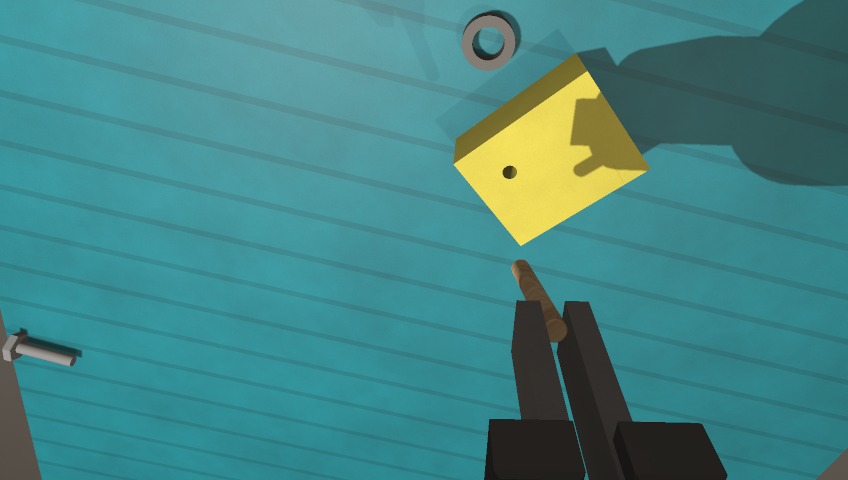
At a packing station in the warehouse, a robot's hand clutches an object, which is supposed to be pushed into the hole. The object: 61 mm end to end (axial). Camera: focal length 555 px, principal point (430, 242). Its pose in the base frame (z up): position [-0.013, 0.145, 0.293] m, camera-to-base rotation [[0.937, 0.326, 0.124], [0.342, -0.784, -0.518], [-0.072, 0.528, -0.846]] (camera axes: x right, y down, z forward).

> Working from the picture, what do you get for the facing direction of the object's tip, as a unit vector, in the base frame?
[0.05, -0.32, -0.95]

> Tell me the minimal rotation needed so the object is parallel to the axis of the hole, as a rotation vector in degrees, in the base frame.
[18, 3, 0]

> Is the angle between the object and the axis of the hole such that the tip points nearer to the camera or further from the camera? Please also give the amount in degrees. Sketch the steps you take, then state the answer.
If it were straight, the object would be seen about 35° from end-on
It's seen about 18° from end-on
Its rear end leans 35 - 18 = 17° nearer to the camera, so its tip points further from the camera
=> Further, 17°

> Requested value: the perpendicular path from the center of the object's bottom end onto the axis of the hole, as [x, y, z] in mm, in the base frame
[0.1, 0.1, 0.0]

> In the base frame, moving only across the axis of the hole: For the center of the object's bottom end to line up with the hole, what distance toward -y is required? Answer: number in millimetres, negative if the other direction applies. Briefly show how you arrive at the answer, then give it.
Move to the right ≈ 0.2 mm, along [0.86, 0.51, 0.00]
Move further from the camera ≈ 0.0 mm, along [0.51, -0.86, 0.00]
y: 0.2 × 0.51 + 0.0 × -0.86 = 0.1 mm
=> -0.1

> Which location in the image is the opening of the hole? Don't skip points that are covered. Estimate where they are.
(509, 172)

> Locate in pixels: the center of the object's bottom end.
(520, 268)

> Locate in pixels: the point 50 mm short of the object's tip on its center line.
(547, 316)

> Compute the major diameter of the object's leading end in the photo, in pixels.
18 px

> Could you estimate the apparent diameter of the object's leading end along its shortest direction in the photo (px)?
17 px

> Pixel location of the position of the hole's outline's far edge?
(510, 178)

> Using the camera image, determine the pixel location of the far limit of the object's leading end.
(521, 276)

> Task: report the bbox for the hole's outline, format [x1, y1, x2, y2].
[502, 165, 517, 179]

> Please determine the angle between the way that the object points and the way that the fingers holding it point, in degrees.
18°

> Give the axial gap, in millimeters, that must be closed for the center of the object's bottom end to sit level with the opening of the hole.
85.0 mm

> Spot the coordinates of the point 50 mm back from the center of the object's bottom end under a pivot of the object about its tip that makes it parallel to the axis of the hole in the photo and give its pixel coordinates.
(531, 363)

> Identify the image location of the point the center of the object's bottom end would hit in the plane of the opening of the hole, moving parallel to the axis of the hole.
(509, 172)
